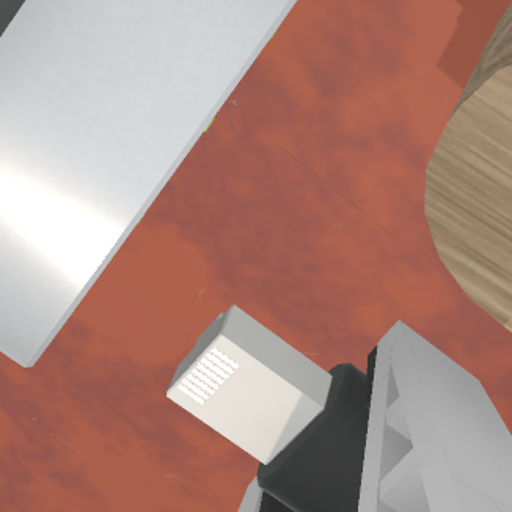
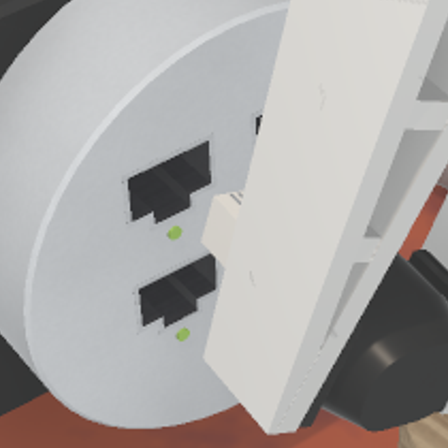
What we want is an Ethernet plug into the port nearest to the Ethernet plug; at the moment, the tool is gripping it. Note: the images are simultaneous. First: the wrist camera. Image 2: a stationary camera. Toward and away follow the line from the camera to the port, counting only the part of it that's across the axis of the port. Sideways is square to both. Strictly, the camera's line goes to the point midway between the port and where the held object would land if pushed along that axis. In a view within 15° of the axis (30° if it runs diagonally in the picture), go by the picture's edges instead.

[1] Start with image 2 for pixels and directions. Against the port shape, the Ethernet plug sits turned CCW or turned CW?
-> CW

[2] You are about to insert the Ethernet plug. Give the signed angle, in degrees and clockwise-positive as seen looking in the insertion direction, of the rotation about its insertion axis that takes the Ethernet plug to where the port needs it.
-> -17°

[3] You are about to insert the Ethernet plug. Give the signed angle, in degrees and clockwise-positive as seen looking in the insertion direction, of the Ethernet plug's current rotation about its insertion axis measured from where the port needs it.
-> +17°

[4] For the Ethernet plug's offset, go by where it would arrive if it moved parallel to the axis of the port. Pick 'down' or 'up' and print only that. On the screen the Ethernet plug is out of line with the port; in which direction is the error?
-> up

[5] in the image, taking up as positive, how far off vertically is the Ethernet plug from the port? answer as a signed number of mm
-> +4 mm

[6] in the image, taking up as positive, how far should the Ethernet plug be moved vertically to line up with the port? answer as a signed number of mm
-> -4 mm

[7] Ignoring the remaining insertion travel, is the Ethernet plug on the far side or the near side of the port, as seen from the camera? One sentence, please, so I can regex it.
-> It is on the near side.

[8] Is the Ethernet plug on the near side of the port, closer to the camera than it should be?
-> Yes

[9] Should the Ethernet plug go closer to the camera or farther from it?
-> Farther

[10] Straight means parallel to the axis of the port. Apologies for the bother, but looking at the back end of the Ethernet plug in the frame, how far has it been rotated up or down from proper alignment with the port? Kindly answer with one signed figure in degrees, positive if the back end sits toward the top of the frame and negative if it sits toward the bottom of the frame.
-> -3°

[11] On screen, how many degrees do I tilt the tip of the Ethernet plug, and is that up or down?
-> 3°, down
